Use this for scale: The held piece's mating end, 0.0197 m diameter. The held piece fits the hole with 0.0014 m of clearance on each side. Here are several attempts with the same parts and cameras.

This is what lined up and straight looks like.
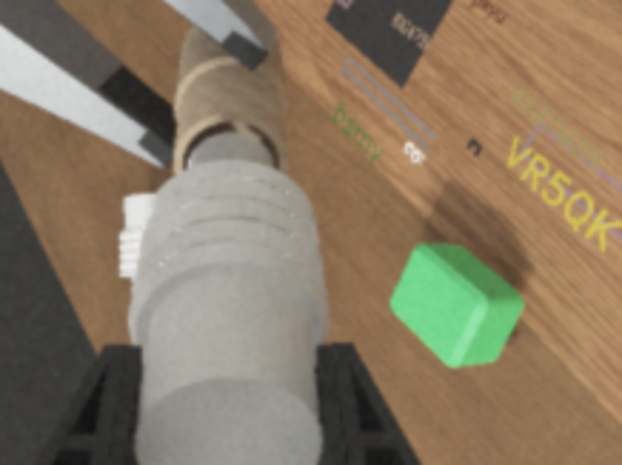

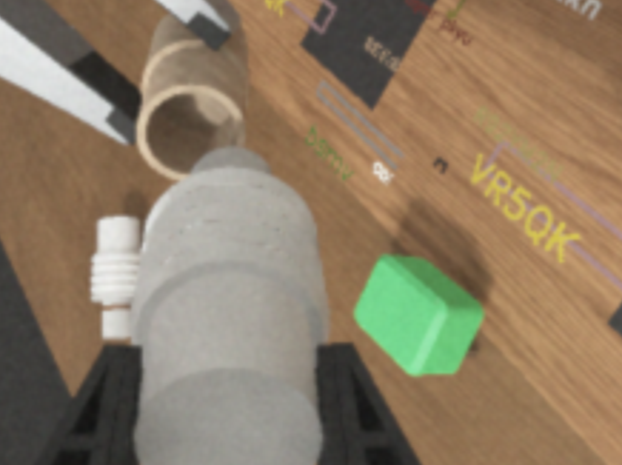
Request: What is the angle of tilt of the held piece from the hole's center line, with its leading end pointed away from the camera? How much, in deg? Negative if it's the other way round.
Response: 0
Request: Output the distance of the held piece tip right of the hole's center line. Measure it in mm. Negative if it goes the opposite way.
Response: +10
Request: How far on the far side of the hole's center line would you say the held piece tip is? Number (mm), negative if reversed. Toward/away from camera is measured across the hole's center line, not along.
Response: +5

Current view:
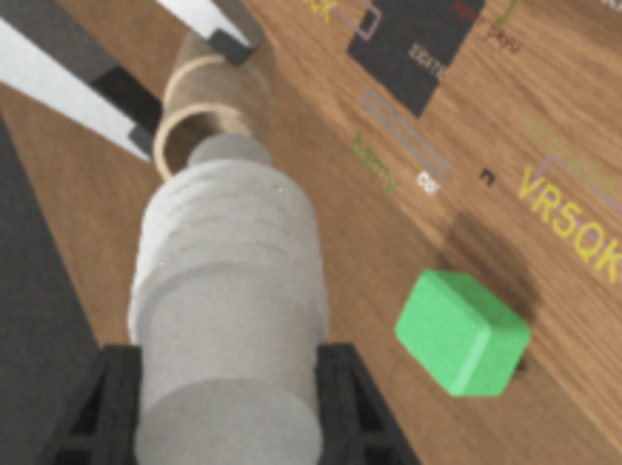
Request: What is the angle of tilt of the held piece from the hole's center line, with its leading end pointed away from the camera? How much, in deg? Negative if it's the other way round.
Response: -3
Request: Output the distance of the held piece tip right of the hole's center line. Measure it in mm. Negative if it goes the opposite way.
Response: +5
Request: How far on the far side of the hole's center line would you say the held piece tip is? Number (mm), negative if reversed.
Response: -1

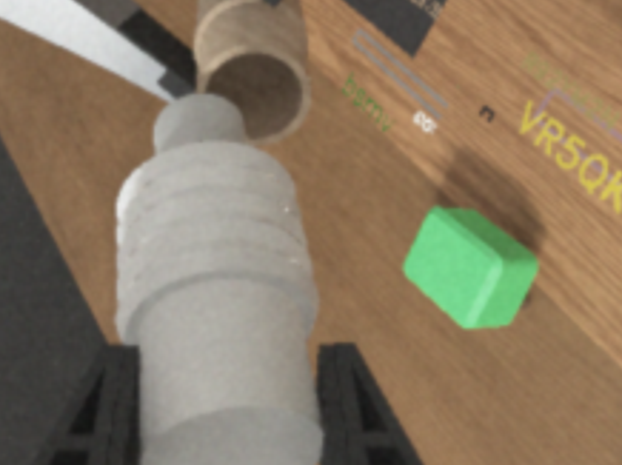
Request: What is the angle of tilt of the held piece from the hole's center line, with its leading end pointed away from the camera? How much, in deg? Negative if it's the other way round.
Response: -11
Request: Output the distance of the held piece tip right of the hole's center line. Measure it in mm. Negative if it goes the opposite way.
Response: -12
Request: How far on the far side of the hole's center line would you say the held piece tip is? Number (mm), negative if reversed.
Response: +3

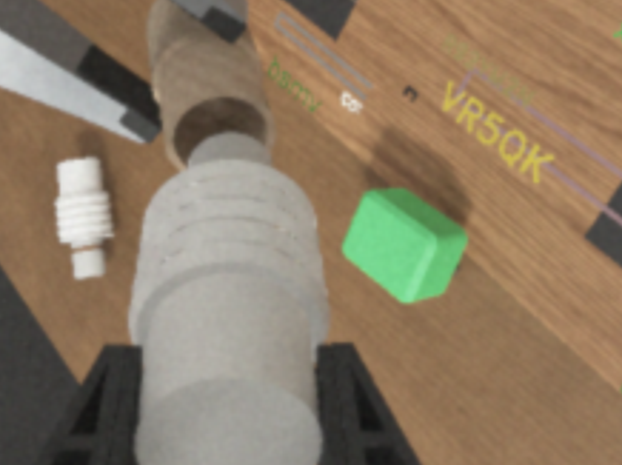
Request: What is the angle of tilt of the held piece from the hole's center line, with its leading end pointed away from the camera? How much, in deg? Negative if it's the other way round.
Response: +5
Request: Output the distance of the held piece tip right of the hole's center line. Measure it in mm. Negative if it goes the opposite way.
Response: +1
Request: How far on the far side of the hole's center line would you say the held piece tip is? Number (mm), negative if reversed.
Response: +3

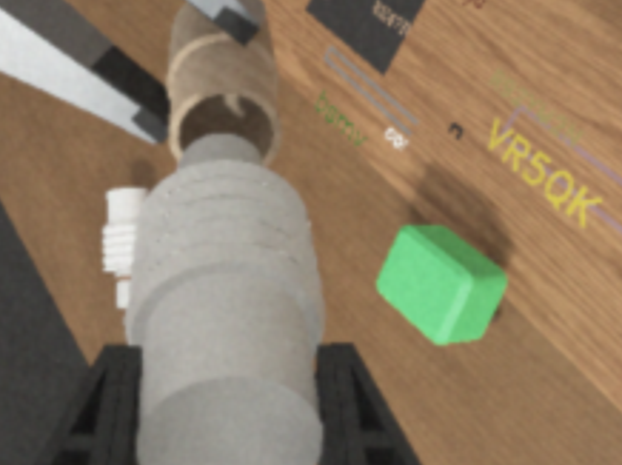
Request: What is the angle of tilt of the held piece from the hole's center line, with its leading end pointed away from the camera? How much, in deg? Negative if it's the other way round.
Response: 0
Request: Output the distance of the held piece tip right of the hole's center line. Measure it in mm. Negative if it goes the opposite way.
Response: -1
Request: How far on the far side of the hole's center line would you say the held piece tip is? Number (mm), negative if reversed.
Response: +4
